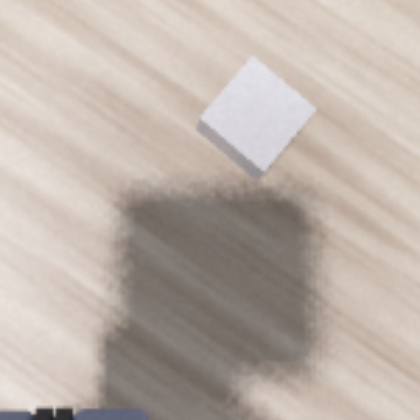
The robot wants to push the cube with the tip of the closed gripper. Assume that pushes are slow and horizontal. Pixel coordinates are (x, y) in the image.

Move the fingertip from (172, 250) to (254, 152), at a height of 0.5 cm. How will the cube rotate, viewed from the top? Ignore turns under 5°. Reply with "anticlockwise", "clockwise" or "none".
anticlockwise
